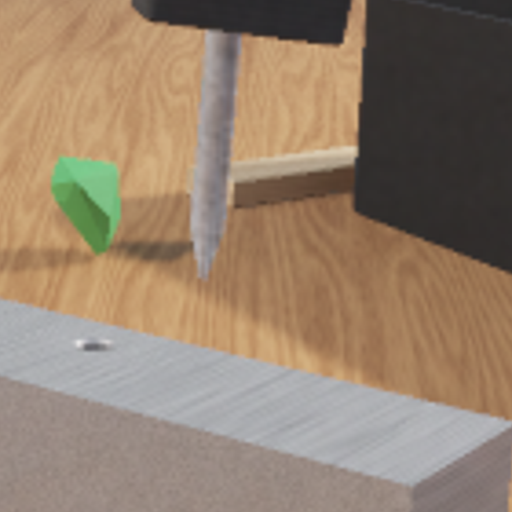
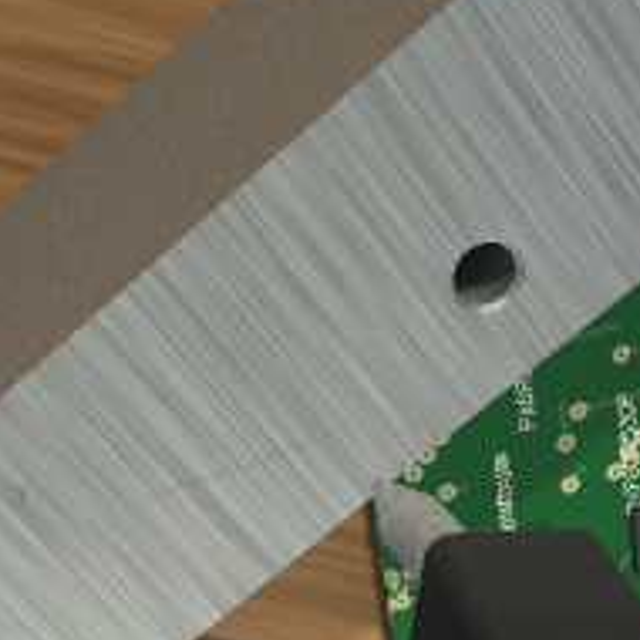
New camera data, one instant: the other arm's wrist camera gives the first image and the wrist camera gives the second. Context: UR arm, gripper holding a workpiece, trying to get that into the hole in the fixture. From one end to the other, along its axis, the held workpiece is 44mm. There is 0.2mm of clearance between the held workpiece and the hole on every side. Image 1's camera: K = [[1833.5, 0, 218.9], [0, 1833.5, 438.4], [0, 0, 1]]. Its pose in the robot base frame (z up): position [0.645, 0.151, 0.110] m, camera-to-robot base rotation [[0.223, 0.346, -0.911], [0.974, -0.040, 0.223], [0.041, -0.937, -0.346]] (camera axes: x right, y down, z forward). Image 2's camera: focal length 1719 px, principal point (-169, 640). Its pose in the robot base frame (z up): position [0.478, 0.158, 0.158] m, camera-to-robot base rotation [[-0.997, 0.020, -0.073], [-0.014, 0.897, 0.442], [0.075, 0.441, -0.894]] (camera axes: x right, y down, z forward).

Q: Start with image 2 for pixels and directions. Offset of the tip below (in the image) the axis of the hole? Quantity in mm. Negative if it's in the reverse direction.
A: 11.3
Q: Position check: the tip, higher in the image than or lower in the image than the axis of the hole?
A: Lower
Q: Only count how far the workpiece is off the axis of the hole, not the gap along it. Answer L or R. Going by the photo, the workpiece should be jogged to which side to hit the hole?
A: R
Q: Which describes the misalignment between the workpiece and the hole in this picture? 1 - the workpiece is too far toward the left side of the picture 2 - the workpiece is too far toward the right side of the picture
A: 1
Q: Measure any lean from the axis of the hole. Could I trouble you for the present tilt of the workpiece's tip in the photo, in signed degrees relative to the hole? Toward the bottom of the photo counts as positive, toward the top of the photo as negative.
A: -2.7°
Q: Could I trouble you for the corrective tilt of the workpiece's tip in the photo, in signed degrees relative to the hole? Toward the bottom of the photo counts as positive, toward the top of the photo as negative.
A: +2.7°
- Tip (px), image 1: (203, 279)
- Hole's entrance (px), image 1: (95, 344)
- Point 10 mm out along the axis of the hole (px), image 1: (97, 269)
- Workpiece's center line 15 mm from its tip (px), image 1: (213, 159)
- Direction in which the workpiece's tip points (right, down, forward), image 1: [-0.09, 0.94, 0.33]
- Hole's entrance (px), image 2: (487, 275)
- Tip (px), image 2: (376, 482)
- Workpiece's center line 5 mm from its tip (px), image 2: (403, 513)
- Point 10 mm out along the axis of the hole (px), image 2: (549, 313)
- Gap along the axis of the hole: 11.4 mm
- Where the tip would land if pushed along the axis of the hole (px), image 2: (321, 428)
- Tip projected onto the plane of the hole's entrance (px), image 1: (199, 367)
